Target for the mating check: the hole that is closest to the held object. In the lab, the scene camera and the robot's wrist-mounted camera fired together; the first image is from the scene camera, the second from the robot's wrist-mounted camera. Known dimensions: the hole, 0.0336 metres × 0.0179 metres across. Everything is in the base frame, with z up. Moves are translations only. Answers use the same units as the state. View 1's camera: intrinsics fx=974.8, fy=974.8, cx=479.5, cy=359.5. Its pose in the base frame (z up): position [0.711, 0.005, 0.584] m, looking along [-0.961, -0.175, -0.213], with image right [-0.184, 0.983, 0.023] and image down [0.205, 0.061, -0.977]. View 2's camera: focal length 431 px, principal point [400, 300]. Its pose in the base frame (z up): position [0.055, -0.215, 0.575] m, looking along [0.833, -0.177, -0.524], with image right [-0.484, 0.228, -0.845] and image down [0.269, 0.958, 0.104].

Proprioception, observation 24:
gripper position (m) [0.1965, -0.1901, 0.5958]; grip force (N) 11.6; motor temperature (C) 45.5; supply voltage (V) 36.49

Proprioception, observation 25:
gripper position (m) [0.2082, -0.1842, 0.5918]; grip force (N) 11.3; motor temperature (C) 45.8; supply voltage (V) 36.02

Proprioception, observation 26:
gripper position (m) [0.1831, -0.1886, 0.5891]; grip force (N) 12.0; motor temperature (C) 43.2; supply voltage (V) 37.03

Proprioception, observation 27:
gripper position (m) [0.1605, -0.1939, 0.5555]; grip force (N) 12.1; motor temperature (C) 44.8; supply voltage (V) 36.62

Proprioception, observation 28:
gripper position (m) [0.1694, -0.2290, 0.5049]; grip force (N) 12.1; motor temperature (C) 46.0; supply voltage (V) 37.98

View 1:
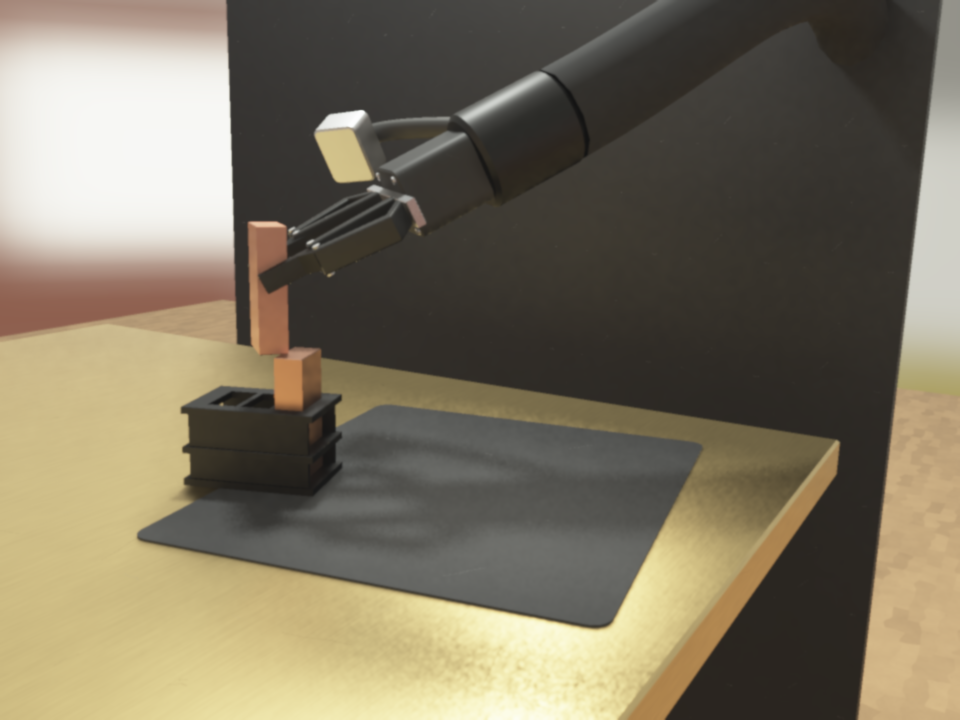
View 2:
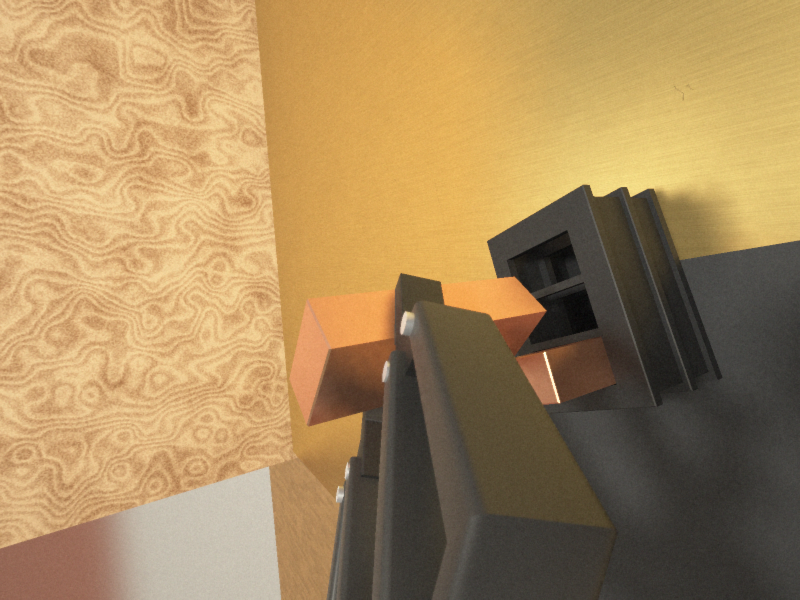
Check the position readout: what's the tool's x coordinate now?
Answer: 0.1694 m
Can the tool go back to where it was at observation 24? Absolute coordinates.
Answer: [0.1965, -0.1901, 0.5958]
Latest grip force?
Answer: 12.1 N
